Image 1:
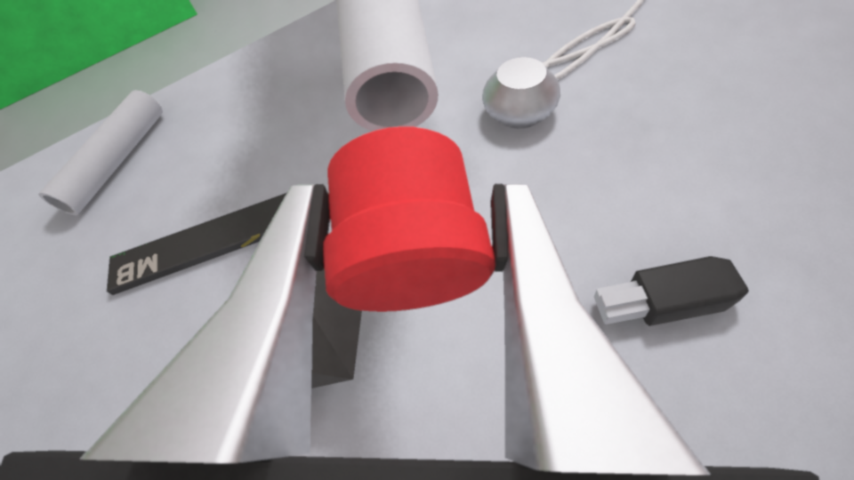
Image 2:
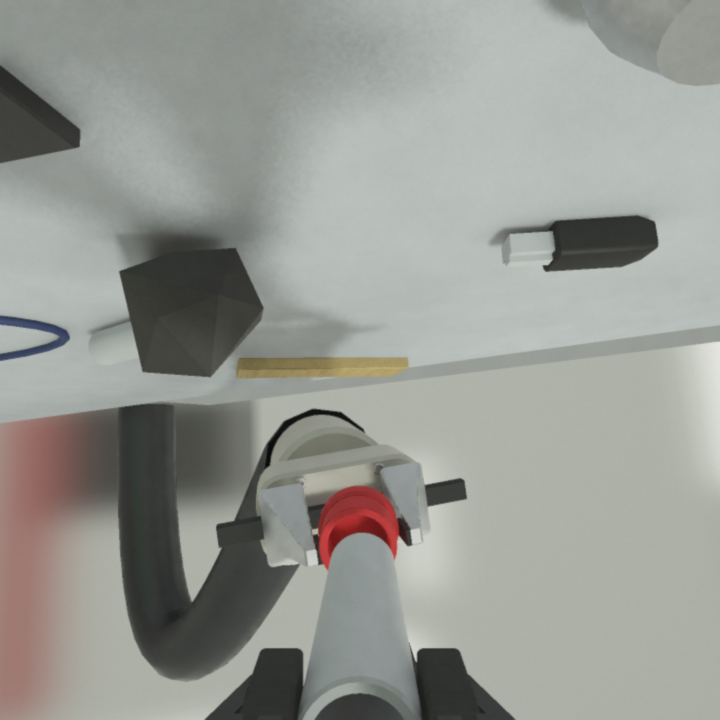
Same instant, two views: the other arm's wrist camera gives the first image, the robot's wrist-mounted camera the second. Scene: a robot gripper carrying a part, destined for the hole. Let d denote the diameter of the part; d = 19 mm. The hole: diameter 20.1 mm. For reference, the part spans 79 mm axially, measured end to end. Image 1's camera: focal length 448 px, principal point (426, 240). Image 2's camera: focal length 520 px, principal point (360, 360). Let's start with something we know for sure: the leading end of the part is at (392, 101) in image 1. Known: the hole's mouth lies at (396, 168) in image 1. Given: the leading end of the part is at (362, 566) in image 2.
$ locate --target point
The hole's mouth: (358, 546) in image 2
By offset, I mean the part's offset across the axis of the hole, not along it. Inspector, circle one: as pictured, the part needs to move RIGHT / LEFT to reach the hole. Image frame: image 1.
Left

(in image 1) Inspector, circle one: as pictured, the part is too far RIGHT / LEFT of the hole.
Right

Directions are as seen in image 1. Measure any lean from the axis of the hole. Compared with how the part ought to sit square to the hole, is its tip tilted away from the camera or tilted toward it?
Toward it

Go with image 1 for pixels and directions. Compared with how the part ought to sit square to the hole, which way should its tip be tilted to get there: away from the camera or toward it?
Away from the camera

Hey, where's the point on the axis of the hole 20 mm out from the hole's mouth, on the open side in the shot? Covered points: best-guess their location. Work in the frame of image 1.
(384, 88)

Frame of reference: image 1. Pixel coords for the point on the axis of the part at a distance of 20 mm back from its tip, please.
(382, 36)

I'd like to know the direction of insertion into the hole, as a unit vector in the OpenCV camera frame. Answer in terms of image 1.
[0.15, 0.90, -0.40]

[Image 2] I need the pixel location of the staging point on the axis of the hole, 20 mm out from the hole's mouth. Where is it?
(358, 571)

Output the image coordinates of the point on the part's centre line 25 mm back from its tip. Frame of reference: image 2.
(361, 599)

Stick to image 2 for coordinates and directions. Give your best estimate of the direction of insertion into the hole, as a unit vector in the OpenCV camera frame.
[0.00, 0.00, 1.00]

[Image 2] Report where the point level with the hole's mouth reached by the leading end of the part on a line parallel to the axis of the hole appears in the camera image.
(362, 546)

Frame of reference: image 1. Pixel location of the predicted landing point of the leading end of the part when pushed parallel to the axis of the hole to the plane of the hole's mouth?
(402, 167)
